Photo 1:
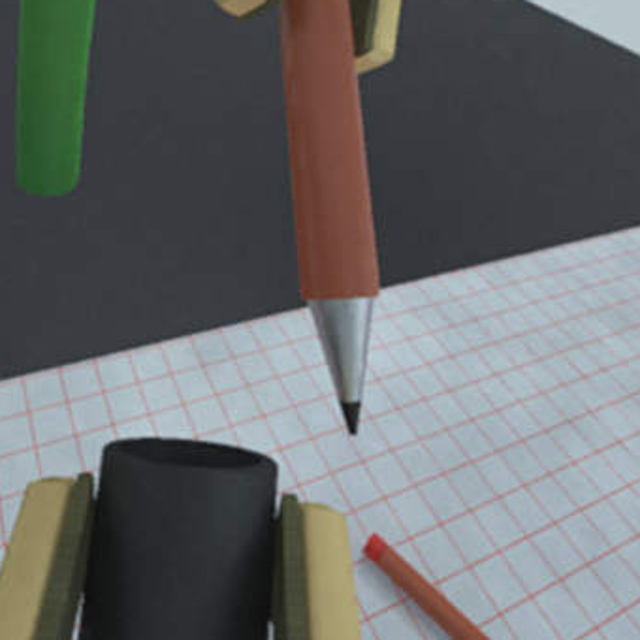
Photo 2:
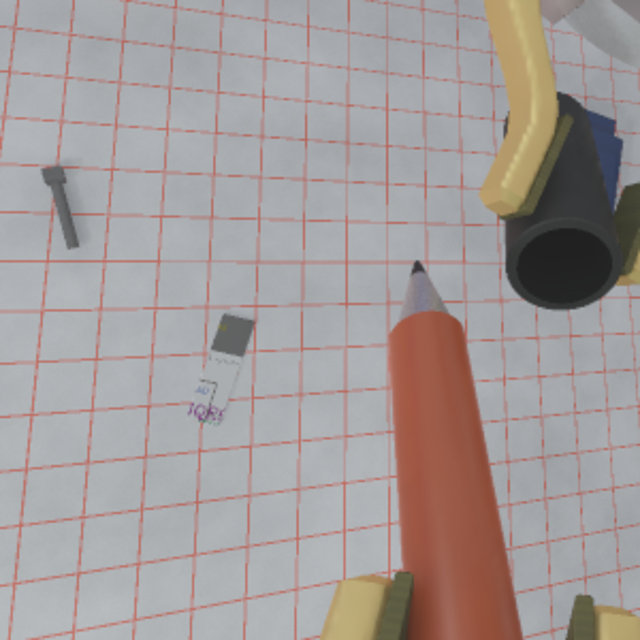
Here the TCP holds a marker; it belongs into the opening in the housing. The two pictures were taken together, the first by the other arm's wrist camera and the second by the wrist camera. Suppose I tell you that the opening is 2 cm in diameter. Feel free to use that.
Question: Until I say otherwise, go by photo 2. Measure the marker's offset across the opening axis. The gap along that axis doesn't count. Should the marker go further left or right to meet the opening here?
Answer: right
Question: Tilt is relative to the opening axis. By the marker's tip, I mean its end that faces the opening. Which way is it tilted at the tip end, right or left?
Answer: left
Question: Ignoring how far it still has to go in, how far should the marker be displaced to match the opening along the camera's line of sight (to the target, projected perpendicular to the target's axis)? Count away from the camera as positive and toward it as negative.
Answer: +3.0 mm
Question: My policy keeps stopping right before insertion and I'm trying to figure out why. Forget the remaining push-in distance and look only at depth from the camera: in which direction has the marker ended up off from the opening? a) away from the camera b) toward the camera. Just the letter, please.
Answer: b
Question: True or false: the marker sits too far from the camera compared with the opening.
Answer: False
